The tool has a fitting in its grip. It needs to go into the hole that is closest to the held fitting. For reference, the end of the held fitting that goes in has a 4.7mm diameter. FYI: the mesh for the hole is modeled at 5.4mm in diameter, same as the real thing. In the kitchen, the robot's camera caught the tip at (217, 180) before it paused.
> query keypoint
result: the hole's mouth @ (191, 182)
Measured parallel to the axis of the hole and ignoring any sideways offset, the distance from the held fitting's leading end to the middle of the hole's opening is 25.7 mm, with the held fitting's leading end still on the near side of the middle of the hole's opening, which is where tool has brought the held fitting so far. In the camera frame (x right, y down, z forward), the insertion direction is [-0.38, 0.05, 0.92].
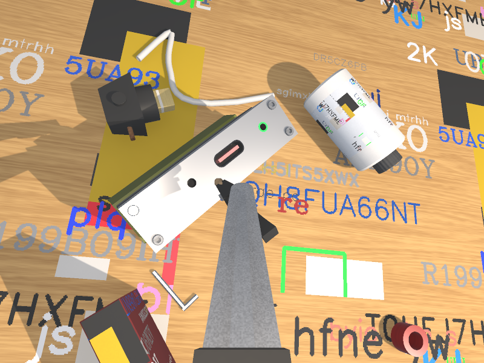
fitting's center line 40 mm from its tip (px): (257, 221)
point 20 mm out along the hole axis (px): (200, 181)
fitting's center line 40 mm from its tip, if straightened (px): (247, 175)
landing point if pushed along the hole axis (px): (204, 182)
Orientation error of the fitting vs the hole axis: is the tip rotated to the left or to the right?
left
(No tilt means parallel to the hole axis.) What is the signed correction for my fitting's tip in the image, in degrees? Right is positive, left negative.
11.2°
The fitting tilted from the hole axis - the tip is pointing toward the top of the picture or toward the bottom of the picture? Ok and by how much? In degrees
up, 29.3°
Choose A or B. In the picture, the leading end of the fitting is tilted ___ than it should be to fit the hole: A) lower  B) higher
B
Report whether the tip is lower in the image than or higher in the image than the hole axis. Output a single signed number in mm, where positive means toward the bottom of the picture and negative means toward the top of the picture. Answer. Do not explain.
-0.3
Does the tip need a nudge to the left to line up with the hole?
yes
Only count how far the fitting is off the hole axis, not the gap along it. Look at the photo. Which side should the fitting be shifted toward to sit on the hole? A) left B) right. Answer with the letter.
A
